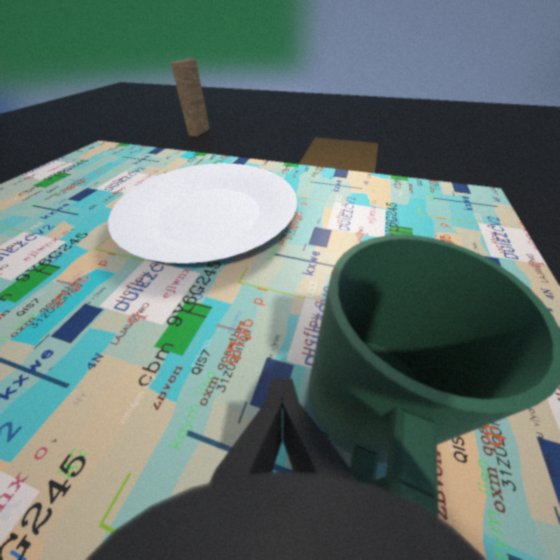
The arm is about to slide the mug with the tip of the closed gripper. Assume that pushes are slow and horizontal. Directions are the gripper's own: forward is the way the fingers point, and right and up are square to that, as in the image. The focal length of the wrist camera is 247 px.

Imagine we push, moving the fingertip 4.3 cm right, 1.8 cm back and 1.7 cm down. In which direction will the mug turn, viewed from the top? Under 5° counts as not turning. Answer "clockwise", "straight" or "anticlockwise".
anticlockwise
